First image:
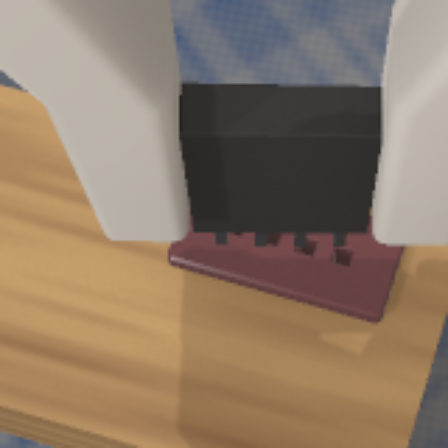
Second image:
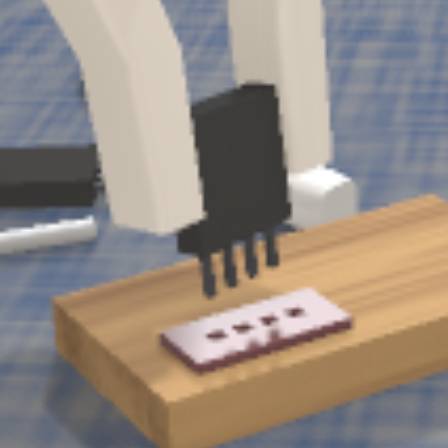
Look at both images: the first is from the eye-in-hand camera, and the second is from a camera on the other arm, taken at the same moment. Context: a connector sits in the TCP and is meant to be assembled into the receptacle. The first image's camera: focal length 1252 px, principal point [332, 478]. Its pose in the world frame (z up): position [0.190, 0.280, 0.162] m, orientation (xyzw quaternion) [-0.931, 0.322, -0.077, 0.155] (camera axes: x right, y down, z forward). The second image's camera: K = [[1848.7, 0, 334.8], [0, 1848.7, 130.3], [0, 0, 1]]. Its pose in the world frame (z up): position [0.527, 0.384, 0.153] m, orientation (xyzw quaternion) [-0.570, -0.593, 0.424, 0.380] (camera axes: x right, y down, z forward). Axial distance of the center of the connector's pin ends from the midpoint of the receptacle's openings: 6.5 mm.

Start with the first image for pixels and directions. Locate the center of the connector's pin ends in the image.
[280, 240]

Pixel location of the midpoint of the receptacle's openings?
[289, 240]

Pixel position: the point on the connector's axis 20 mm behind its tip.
[281, 165]

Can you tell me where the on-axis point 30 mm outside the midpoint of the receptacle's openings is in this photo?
[291, 103]

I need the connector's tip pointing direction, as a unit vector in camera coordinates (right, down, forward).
[-0.04, 0.24, 0.97]

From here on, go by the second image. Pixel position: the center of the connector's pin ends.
[242, 281]

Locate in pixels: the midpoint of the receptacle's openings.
[256, 324]

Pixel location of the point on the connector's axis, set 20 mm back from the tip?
[228, 170]

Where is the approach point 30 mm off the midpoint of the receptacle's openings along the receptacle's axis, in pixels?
[247, 159]

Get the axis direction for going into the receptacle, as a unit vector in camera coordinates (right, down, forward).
[0.03, 0.94, 0.35]

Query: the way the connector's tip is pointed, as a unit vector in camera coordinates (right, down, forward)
[0.11, 0.95, 0.29]

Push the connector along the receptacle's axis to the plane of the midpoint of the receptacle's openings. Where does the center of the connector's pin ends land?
[244, 315]

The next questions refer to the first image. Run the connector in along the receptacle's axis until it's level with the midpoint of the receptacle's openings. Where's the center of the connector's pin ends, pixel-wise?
[280, 265]

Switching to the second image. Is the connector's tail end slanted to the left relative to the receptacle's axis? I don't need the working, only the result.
yes

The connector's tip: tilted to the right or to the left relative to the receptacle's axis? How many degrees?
4 degrees right

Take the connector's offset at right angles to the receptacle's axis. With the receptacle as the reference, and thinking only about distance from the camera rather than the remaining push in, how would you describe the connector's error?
Further from the camera than the target

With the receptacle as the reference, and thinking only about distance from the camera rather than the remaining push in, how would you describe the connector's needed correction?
Closer to the camera

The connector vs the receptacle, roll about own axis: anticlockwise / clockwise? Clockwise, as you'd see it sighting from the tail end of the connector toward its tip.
anticlockwise

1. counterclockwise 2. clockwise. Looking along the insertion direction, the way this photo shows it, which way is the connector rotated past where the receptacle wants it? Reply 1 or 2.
1

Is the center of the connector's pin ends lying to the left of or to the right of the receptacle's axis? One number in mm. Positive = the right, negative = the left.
-1.9

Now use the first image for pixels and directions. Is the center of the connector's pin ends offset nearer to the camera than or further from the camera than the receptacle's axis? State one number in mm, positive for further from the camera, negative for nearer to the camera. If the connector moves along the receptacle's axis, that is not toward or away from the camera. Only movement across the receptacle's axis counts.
-3.9

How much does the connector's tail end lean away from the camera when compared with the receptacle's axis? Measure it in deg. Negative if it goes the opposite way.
-6
